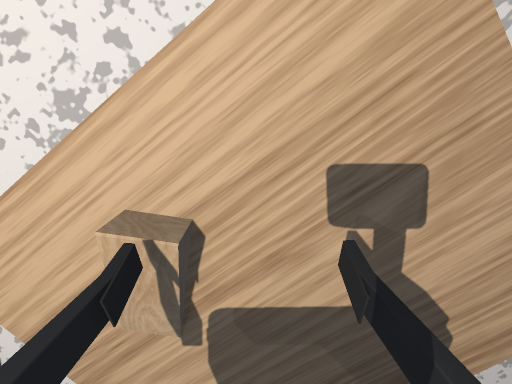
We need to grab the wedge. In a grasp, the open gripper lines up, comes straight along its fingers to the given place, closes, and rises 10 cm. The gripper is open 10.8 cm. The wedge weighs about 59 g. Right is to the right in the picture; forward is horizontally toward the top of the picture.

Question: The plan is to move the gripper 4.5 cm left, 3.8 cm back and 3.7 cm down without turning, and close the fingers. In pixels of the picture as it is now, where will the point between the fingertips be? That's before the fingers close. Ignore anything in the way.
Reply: (180, 274)

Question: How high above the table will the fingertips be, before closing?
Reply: 1.2 cm

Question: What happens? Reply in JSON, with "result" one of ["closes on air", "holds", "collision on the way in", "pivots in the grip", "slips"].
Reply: {"result": "holds"}

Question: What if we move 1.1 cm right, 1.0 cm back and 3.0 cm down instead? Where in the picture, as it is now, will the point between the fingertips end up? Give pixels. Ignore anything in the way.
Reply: (259, 244)

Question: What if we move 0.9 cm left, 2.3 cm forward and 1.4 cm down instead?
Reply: (223, 205)

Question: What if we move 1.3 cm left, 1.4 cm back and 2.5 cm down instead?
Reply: (222, 253)

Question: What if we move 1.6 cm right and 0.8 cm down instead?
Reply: (268, 246)

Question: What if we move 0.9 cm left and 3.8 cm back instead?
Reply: (224, 311)

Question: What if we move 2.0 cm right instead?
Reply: (277, 254)
